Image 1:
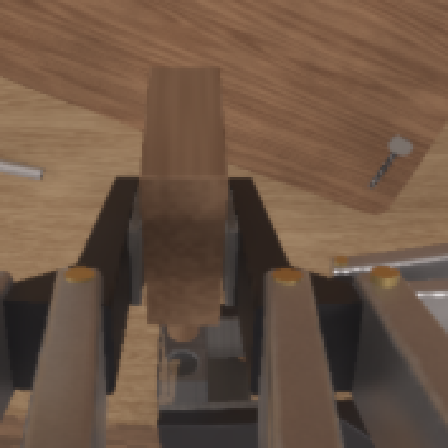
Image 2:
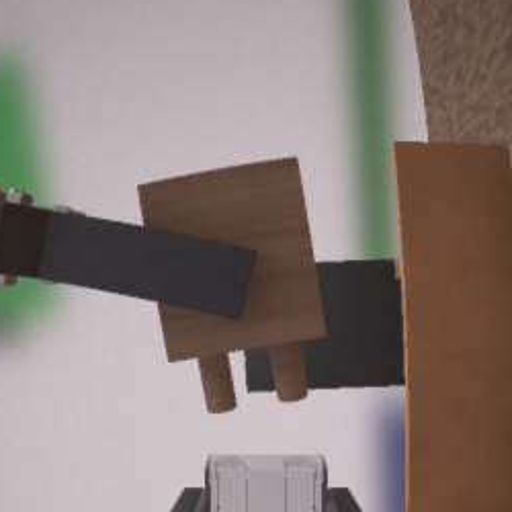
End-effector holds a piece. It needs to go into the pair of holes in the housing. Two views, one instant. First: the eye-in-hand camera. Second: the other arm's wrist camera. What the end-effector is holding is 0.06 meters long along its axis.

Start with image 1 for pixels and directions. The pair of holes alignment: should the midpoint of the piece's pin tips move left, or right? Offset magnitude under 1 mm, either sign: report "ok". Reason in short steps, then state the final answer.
Tip at [183, 302], pair of holes at [182, 338]
Gap along the axis ≈ 15.7 mm
Pushed straight in, it lands at [183, 343]
Its miss has a component of 0.4 px right
Scale that way ≈ 3.62 px/mm
Offset = 0.4 / 3.62 = 0.1 mm
Answer: ok
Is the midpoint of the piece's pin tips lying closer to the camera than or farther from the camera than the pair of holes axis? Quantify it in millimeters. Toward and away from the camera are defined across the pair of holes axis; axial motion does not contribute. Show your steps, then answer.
Image 1: tip at [183, 302], pair of holes at [182, 338]
Image 2: tip at [257, 404], pair of holes at [266, 461]
Let g be the gap along the axis, d the offset away from image 1's camera, and s the offset to the right in image 1
s ≈ 0.1 mm
In image 1 it looks 9.5 mm out along the axis: 0.71 g + 0.71 d = 9.5
In image 2 it looks -2.2 mm across the axis (right is positive): 1.0 d = -2.2
Solving: g = 15.6 mm, d = -2.2 mm
Answer: closer, 2.2 mm
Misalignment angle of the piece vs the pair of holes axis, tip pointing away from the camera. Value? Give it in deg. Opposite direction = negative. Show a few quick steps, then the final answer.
If it were straight, the piece would be seen about 48° from end-on
It's seen about 39° from end-on
Its back end leans 48 - 39 = 9° closer to the camera, so its tip points farther from the camera
Answer: +9
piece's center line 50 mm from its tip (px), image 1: [184, 153]
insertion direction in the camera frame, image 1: [-0.01, 0.91, 0.42]
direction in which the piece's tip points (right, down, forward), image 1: [-0.01, 0.83, 0.56]
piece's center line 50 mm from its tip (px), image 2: [225, 212]
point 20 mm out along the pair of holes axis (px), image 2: [266, 388]
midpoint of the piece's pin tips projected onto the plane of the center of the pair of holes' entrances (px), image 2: [257, 461]
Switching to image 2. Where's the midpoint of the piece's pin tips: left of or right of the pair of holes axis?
left
